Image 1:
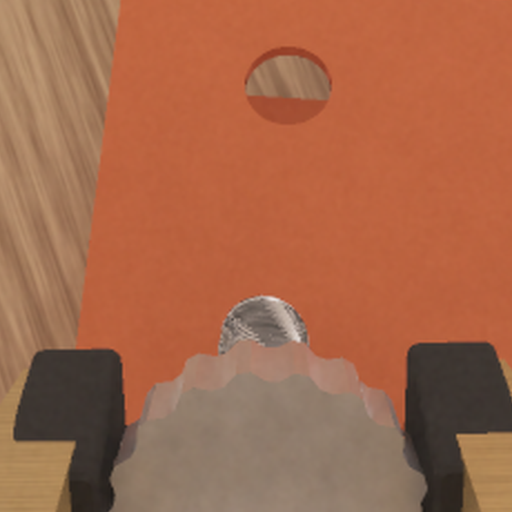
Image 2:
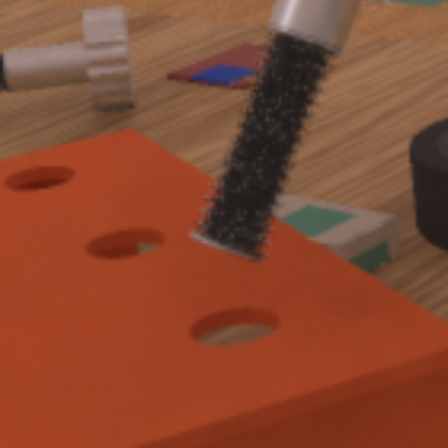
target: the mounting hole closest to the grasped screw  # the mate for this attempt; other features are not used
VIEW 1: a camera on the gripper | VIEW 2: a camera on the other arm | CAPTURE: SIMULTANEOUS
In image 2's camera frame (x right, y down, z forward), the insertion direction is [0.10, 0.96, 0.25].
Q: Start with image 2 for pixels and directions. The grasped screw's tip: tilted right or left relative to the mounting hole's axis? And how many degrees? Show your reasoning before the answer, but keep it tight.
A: Tip at [226, 250]
30 mm back along its center line: [298, 56]
If it were straight, that would be at [201, 51]
The difference has a component of 97.1 px right
At about 6.99 px/mm, that's 97.1 / 6.99 = 13.9 mm
Its back end leans asin(13.9 / 30) = 28° that way, so its tip points left
=> left, 28°
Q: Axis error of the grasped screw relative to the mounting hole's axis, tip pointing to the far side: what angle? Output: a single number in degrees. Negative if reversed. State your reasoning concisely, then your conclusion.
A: If it were straight, the grasped screw would be seen about 69° from end-on
It's seen about 86° from end-on
Its back end leans 86 - 69 = 17° to the far side, so its tip points to the near side
=> -17
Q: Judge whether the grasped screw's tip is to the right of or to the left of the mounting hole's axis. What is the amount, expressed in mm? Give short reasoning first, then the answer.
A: Tip at [226, 250], mounting hole at [234, 326]
Gap along the axis ≈ 11.8 mm
Pushed straight in, it lands at [235, 326]
Its miss has a component of 0.7 px right
Scale that way ≈ 6.86 px/mm
Offset = 0.7 / 6.86 = 0.1 mm
=> right, 0.1 mm
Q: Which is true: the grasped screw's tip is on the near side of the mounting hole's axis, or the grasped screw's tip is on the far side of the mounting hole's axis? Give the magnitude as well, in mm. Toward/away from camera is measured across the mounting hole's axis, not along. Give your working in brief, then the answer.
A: Image 2: tip at [226, 250], mounting hole at [234, 326]
Image 1: tip at [263, 337], mounting hole at [265, 360]
Let g be the gap along the axis, d the offset away from image 2's camera, and s the offset to the right in image 2
s ≈ 0.1 mm
In image 2 it looks 10.9 mm out along the axis: 0.92 g + 0.39 d = 10.9
In image 1 it looks 0.0 mm across the axis (right is positive): 0.87 d - 0.49 s = 0.0
Solving: g = 11.8 mm, d = 0.1 mm
=> far side, 0.1 mm
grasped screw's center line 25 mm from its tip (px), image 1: [264, 391]
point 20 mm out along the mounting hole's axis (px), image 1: [262, 317]
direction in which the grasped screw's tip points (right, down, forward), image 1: [-0.01, -0.24, 0.97]
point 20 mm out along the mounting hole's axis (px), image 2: [218, 197]
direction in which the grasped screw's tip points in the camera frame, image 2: [-0.35, 0.94, -0.06]
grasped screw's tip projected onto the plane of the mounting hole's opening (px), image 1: [265, 361]
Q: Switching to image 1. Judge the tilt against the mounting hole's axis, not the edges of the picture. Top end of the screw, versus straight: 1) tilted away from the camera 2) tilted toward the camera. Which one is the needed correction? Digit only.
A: 1
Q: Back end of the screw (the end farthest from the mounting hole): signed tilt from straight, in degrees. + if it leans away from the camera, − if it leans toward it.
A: -32°
